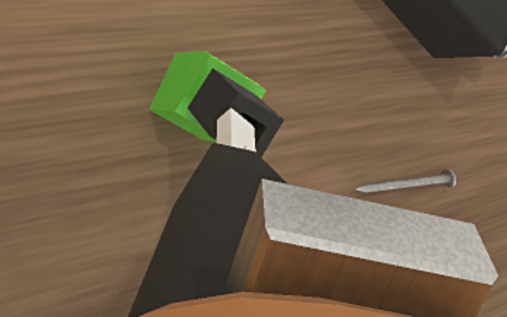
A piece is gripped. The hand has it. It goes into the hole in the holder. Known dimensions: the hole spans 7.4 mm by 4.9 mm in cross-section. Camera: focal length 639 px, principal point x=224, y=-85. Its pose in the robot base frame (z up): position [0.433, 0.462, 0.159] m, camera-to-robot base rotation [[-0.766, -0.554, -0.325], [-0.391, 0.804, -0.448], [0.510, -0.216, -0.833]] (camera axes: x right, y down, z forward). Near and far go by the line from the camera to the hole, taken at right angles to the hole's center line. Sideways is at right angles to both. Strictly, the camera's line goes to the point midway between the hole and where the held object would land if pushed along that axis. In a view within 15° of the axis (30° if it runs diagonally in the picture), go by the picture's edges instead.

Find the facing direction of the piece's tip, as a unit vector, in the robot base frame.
[-0.13, -0.68, -0.72]

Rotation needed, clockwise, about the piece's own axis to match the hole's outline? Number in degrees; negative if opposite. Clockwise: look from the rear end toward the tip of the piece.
-7

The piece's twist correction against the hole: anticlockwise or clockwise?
The twist correction is anticlockwise.

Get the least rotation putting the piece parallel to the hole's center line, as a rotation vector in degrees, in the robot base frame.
[23, -7, 3]

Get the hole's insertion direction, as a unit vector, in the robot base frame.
[0.00, -0.35, -0.94]

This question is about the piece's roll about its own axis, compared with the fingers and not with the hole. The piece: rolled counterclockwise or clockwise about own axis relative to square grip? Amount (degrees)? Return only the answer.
30° clockwise

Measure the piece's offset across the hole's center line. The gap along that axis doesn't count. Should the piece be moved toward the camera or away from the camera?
away from the camera
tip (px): x=235, y=123
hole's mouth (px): x=248, y=128
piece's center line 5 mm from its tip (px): x=235, y=138
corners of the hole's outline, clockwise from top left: x=242, y=111, x=267, y=126, x=255, y=145, x=229, y=131
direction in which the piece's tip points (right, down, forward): [0.00, -0.32, 0.95]
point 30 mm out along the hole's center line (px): x=312, y=195
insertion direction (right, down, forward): [-0.34, -0.08, 0.94]
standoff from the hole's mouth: 4 mm
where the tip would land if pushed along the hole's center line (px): x=228, y=115
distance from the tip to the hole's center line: 6 mm
